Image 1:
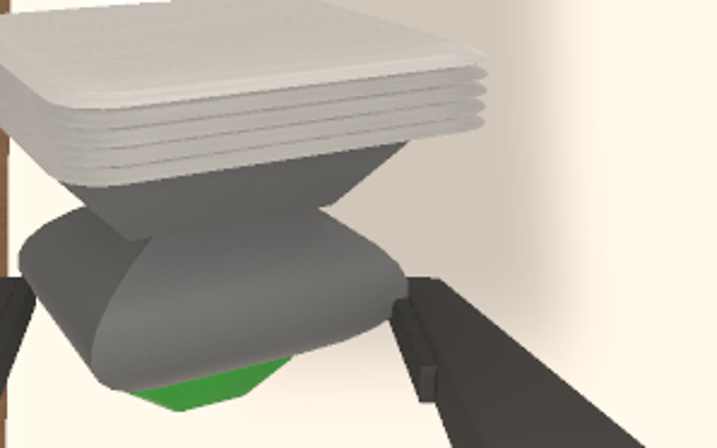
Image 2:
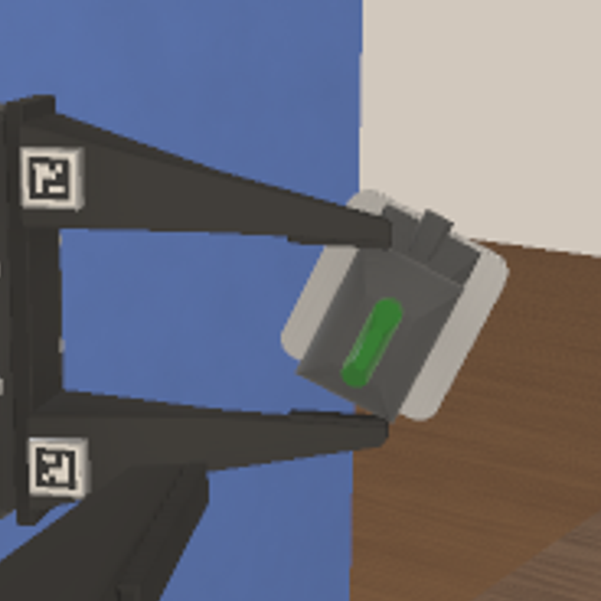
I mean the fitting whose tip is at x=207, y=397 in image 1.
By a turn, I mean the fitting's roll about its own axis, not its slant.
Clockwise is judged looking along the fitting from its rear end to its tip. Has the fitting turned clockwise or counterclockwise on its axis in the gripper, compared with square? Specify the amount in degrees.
Counterclockwise, 25.4°

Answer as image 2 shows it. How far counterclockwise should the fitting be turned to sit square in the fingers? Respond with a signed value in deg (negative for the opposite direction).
25.4

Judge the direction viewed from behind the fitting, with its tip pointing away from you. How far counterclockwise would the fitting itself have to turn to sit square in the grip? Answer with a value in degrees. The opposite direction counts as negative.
-25.4
